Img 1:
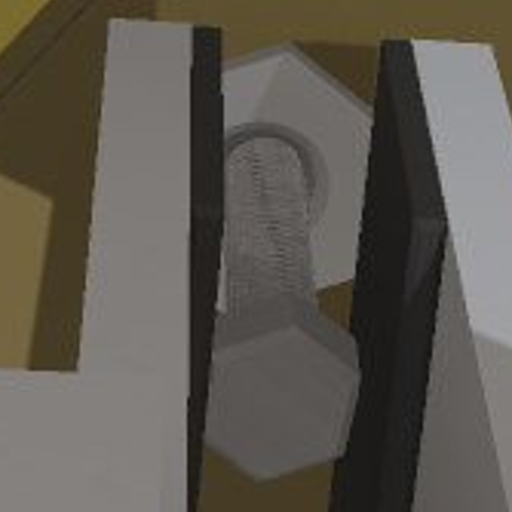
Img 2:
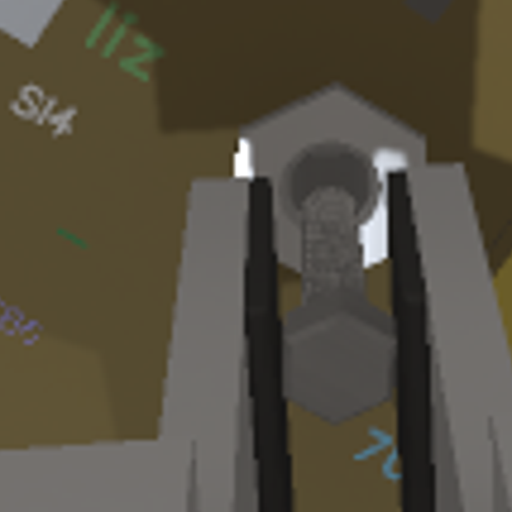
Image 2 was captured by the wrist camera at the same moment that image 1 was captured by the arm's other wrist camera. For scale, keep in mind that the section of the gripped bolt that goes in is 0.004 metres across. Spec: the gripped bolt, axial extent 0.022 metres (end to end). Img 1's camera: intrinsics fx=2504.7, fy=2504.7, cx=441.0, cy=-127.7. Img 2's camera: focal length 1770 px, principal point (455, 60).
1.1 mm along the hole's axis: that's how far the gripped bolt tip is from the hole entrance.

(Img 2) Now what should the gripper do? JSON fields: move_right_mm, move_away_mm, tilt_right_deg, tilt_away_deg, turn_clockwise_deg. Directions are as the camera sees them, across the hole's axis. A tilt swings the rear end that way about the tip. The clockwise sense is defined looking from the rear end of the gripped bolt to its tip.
{"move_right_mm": 0.1, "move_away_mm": -1.3, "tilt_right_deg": 0, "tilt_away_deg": 0, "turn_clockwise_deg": 0}
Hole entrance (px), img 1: (258, 187)
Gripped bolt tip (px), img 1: (263, 173)
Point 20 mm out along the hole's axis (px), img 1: (269, 403)
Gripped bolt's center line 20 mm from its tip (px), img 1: (275, 390)
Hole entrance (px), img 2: (330, 189)
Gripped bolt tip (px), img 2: (329, 213)
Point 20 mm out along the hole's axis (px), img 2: (338, 329)
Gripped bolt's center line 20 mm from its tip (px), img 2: (338, 358)
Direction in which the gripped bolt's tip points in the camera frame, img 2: [-0.09, -0.33, 0.94]
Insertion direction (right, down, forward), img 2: [-0.09, -0.33, 0.94]
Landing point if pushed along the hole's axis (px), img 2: (329, 207)
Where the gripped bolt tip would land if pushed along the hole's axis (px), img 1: (263, 163)
